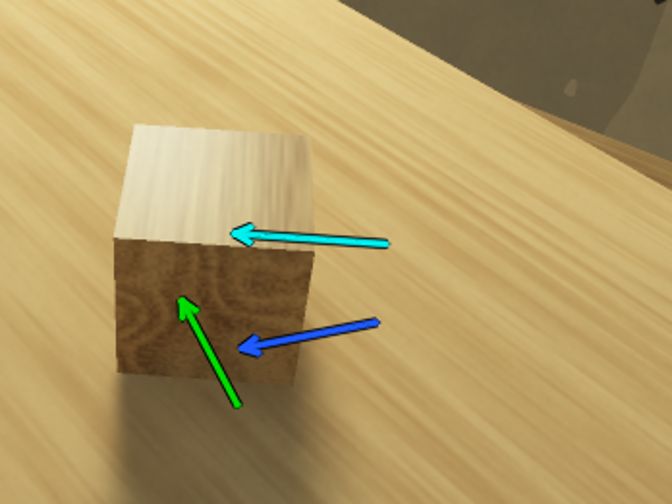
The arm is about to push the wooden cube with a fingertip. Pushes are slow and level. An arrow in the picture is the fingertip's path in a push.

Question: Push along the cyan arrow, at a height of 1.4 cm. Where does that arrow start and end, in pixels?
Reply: From [386, 244] to [235, 233]

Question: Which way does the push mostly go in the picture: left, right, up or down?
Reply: left

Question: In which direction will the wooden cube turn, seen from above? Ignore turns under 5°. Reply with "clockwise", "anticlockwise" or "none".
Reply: anticlockwise
